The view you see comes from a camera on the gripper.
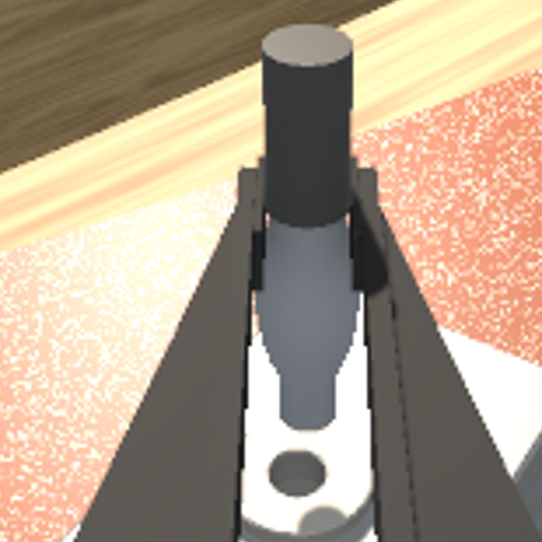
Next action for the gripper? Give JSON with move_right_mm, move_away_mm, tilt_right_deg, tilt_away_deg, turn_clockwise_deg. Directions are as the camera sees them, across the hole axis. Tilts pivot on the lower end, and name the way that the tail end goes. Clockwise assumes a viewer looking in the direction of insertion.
{"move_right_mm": -1.6, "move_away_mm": -2.7, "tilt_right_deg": 0, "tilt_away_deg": -8, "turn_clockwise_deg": 0}

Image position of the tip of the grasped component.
[307, 413]

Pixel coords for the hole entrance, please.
[297, 473]

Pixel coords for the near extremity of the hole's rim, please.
[297, 496]

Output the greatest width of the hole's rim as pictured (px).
58 px

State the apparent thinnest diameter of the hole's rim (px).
45 px

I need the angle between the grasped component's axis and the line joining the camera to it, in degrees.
46°

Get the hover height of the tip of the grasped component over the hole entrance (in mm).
11 mm

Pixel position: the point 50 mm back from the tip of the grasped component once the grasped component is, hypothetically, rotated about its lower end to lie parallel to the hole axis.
[305, 151]

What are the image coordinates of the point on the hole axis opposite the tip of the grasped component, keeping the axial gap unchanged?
[296, 428]

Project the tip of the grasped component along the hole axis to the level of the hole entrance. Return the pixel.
[308, 458]
